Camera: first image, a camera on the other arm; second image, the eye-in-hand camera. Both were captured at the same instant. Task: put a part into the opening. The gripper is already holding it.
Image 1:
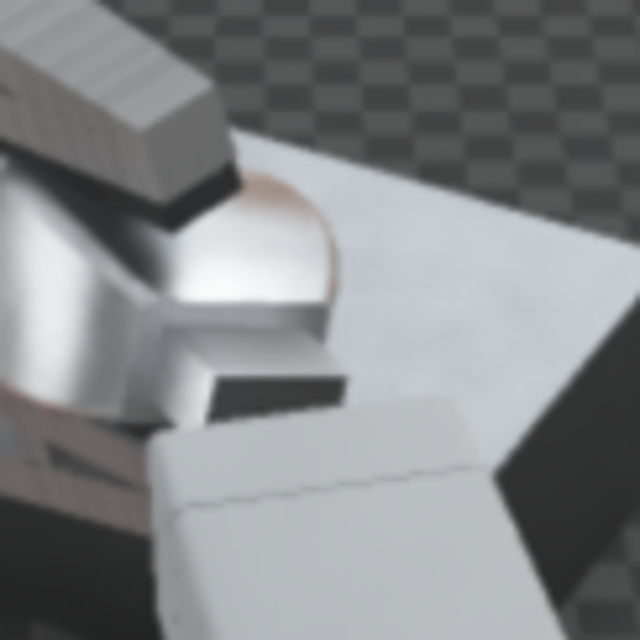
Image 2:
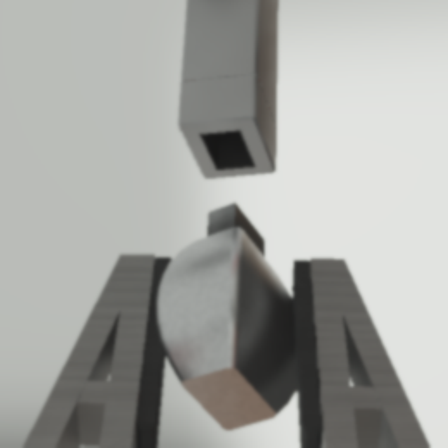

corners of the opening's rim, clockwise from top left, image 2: (201, 134), (239, 131), (254, 166), (217, 169)
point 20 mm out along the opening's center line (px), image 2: (222, 284)
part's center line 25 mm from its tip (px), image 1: (93, 227)

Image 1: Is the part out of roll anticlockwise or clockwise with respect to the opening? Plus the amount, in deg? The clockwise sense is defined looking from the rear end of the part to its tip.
anticlockwise, 17 degrees
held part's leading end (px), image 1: (274, 410)
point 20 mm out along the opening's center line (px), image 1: (233, 304)
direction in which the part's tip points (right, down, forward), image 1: [0.46, 0.34, -0.82]

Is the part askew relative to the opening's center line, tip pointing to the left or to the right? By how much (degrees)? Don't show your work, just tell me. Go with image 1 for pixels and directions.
right, 14 degrees
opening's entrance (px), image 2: (228, 150)
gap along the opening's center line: 11 mm
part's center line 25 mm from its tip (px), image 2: (230, 385)

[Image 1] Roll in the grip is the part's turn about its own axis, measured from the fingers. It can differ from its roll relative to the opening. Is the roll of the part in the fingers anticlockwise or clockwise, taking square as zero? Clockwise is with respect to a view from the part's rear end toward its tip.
anticlockwise
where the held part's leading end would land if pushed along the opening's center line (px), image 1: (317, 528)

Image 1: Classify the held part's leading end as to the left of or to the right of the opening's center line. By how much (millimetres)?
0 mm
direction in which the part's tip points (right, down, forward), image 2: [0.04, -0.63, 0.78]
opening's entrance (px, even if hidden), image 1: (305, 503)
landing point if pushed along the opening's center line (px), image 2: (239, 152)
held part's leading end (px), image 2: (237, 224)

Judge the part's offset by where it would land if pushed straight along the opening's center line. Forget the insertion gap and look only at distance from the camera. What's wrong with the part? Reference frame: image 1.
Too far from the camera.

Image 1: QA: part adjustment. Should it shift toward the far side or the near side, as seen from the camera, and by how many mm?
Near side, 2 mm
